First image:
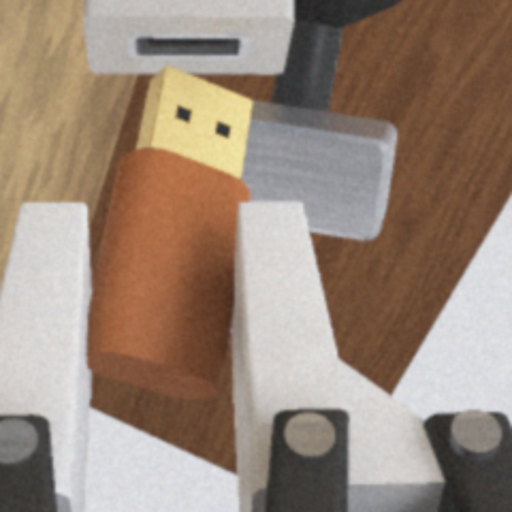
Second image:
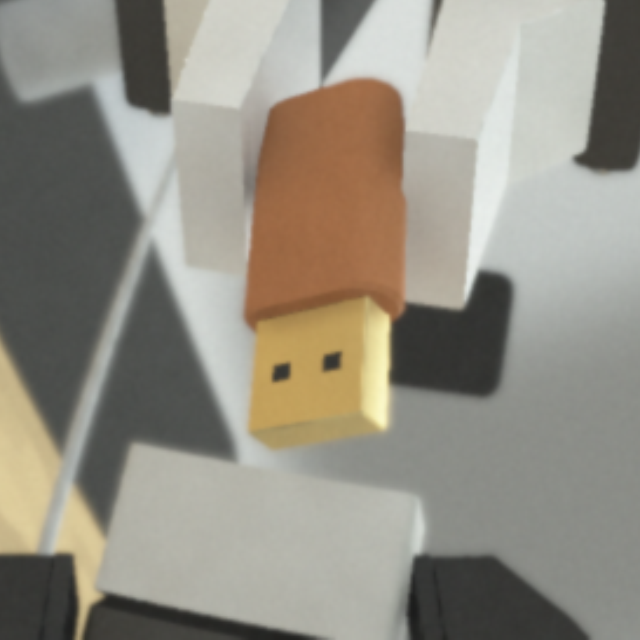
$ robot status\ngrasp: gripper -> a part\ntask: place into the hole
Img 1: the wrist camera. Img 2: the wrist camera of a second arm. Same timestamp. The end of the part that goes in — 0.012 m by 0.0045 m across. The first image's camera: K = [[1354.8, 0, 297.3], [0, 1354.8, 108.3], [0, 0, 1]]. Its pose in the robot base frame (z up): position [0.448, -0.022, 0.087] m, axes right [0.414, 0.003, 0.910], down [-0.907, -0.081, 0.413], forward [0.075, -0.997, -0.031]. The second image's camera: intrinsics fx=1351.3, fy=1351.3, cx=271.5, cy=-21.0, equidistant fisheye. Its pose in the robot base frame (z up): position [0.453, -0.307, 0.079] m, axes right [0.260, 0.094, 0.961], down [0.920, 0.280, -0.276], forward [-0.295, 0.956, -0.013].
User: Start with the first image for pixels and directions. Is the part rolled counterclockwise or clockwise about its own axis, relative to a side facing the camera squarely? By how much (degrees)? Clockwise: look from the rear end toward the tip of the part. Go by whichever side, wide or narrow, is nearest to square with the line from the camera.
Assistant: Clockwise, 22°
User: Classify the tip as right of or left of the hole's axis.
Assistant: Right
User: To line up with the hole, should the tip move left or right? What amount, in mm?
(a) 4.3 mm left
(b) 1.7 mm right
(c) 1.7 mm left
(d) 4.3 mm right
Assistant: c
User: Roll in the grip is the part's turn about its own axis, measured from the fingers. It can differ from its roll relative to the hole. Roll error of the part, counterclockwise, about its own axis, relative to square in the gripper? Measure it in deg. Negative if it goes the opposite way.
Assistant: -26
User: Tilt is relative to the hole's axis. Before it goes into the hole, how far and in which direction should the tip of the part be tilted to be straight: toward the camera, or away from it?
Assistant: 10° toward the camera
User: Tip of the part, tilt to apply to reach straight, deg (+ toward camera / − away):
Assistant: 10°
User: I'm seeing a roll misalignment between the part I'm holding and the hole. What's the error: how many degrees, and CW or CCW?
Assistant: 25° CW
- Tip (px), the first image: (201, 89)
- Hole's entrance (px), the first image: (188, 46)
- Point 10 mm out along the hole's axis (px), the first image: (188, 122)
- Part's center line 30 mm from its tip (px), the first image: (160, 318)
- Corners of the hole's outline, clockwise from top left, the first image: (135, 37), (241, 38), (238, 55), (136, 54)
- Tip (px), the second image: (315, 433)
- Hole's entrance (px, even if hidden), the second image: (283, 490)
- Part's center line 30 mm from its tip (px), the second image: (331, 162)
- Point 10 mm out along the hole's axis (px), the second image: (307, 385)
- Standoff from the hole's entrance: 5.7 mm
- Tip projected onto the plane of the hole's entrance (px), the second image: (302, 494)
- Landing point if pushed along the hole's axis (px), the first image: (201, 46)
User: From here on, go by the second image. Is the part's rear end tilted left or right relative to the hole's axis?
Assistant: Left
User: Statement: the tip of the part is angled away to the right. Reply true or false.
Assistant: true
